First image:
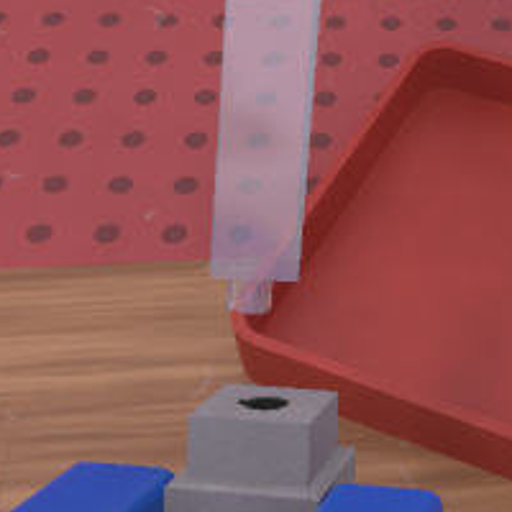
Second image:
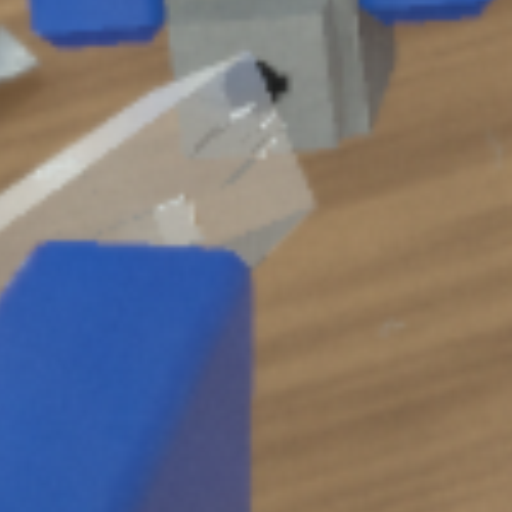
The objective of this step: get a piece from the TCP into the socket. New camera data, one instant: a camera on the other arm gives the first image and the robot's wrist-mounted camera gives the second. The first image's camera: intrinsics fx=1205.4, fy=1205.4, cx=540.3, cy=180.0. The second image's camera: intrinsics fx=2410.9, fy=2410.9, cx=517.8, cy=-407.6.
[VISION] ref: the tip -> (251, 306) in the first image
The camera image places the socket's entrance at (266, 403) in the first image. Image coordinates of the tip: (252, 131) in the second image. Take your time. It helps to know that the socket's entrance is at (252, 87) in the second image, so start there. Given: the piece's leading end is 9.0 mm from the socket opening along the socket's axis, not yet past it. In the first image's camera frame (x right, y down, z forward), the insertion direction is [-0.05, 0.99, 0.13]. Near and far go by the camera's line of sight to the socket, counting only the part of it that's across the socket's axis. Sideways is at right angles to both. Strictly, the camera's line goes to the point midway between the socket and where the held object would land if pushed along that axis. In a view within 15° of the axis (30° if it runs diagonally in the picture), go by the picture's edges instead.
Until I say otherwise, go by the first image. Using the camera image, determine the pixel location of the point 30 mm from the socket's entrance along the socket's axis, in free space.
(272, 77)

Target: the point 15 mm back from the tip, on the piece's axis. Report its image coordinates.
(261, 148)

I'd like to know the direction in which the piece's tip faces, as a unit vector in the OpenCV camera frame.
[-0.13, 0.96, 0.26]

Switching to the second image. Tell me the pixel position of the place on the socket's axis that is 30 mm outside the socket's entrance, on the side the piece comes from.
(164, 261)

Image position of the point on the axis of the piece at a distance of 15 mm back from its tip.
(184, 188)

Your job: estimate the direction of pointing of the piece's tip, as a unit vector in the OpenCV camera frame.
[0.17, -0.01, 0.99]

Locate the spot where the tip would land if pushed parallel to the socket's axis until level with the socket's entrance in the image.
(274, 85)

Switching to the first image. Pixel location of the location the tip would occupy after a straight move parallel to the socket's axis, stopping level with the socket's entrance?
(249, 401)

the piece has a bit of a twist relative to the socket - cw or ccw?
ccw

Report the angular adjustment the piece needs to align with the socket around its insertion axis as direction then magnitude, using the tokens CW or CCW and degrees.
CW 19

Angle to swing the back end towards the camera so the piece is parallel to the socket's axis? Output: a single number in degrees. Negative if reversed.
-9

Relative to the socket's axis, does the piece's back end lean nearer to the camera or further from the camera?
nearer

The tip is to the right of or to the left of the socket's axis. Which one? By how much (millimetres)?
1.5 mm left

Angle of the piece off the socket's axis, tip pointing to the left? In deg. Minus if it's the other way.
3

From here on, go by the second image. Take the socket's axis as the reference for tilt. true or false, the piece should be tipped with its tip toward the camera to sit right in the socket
true
